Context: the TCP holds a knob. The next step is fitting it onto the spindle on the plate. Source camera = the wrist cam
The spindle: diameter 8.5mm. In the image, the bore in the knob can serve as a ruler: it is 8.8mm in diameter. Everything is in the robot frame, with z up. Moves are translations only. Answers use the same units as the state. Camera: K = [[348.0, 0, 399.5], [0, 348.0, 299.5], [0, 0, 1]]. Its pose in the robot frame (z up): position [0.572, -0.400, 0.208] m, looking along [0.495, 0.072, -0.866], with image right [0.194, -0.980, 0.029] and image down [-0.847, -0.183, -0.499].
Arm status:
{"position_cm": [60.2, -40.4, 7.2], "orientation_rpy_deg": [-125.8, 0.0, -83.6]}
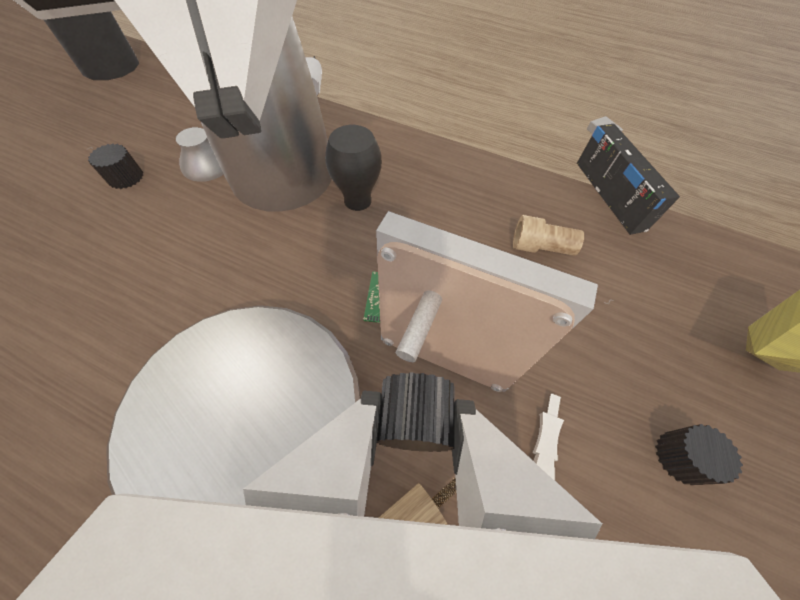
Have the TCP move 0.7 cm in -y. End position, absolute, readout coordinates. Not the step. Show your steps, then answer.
Now at [60.2, -40.4, 7.2]
Move by [0.0, -0.7, 0.0]
x: 60.2 + 0.0 = 60.2
y: -40.4 - 0.7 = -41.1
z: 7.2 + 0.0 = 7.2
Answer: [60.2, -41.1, 7.2]
